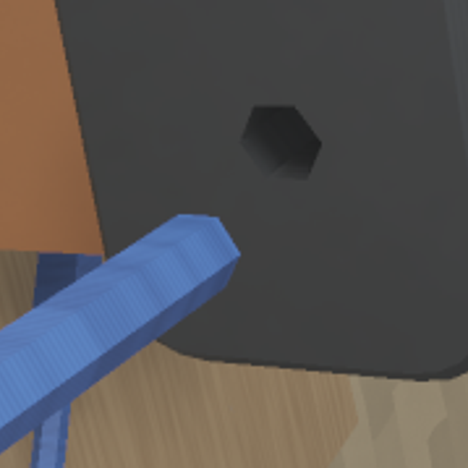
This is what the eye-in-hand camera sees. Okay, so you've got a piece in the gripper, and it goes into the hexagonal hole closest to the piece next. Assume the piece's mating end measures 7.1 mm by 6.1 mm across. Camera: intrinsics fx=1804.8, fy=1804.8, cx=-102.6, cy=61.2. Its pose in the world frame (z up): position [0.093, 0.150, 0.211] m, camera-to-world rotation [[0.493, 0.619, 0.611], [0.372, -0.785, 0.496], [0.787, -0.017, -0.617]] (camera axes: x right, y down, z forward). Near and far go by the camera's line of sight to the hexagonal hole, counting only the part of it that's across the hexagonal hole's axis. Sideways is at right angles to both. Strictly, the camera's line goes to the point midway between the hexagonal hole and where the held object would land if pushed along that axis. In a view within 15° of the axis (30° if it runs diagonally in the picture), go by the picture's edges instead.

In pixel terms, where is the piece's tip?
(202, 250)
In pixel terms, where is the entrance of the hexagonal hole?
(280, 143)
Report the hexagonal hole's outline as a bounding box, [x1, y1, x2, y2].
[241, 106, 320, 179]
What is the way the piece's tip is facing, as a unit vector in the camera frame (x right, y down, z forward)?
[0.61, -0.25, 0.75]
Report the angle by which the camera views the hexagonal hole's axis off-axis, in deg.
33°
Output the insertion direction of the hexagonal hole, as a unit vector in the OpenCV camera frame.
[0.58, -0.32, 0.75]
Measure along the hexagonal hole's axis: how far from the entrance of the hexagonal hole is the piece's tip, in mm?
19.0 mm
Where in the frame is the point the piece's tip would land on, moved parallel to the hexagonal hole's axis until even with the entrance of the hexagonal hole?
(297, 166)
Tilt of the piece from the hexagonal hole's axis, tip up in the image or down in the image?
down
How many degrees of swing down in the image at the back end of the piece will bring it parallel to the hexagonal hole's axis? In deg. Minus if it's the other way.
4
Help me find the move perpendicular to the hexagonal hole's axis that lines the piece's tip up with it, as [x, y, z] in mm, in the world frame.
[-1.9, 1.2, -1.3]
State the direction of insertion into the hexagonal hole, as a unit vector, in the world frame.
[0.54, 0.84, 0.00]
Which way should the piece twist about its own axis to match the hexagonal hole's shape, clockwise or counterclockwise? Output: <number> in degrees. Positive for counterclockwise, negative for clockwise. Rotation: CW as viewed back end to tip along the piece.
2
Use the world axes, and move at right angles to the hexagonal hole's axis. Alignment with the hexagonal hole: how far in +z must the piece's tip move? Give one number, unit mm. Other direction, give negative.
-1.3
